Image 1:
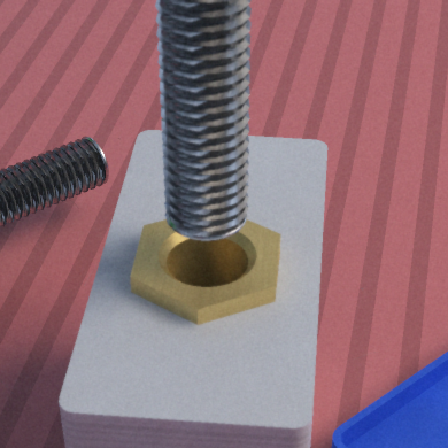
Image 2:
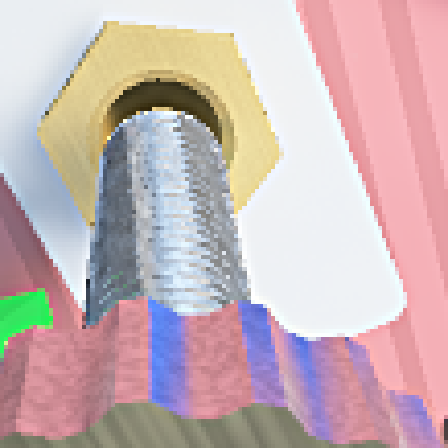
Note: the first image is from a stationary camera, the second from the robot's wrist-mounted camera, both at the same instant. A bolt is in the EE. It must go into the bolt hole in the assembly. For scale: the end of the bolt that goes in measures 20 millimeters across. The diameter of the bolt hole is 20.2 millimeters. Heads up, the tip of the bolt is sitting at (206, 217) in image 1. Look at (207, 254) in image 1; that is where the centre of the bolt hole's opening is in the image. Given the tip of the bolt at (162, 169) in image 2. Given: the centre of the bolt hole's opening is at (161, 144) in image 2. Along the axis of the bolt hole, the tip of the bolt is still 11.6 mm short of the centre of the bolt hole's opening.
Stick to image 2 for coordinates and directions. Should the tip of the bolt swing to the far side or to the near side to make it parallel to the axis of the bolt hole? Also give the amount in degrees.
0°
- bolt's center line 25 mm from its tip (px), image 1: (205, 128)
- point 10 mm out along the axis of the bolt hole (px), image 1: (206, 222)
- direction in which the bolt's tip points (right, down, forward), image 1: [-0.02, 0.76, 0.65]
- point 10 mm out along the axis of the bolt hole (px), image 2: (162, 166)
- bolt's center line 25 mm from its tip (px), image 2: (165, 235)
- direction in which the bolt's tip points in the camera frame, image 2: [-0.08, -0.54, 0.84]
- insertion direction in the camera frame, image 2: [-0.08, -0.54, 0.84]
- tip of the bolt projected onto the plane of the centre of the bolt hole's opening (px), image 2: (161, 144)
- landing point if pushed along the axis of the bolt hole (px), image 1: (207, 254)
